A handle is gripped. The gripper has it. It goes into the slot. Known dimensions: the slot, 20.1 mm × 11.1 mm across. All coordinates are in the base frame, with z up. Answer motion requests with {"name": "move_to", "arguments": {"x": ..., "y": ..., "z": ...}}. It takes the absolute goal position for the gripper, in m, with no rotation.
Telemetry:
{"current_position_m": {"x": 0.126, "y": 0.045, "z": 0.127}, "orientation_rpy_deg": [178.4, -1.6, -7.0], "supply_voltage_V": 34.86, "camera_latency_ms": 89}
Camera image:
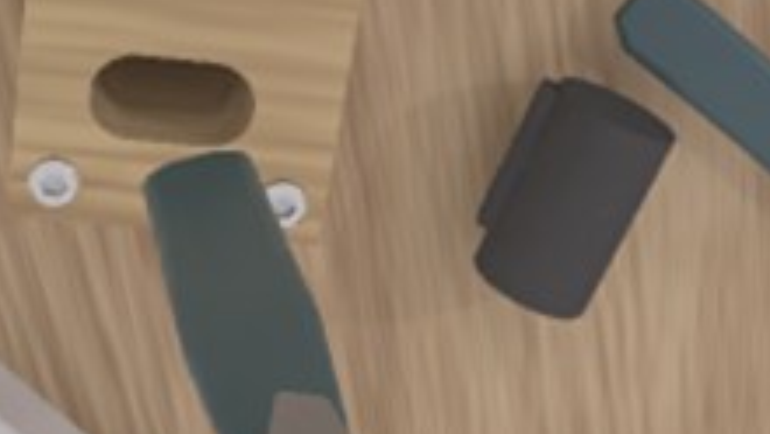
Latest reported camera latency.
89 ms
